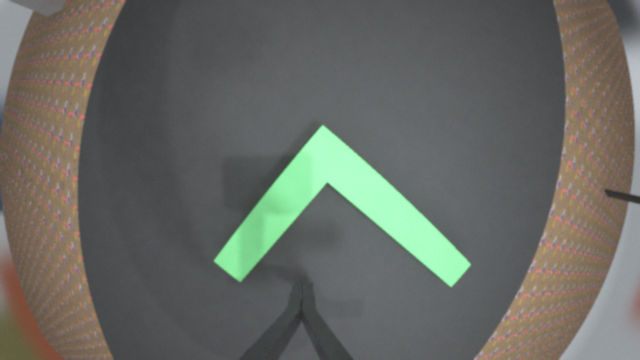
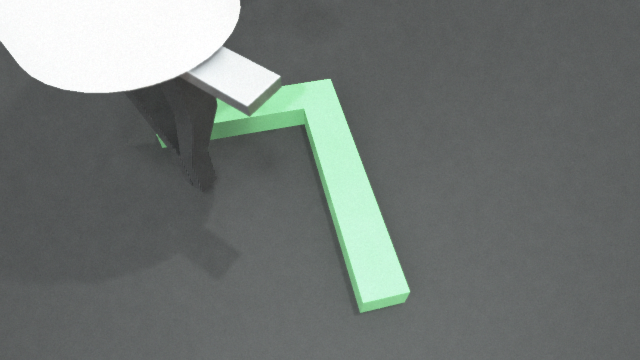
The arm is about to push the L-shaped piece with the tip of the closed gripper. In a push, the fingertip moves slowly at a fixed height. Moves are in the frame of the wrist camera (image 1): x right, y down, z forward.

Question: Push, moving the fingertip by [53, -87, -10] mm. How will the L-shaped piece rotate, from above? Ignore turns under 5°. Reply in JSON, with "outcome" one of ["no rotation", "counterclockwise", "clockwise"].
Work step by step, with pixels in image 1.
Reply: The push goes from [303, 289] to [384, 166].
In image 1, it goes mostly up.
The center of mass is at [350, 220].
The push's line passes through the center of mass.
Pushing up, through the center of mass, slides it with almost no turn.
Answer: {"outcome": "no rotation"}
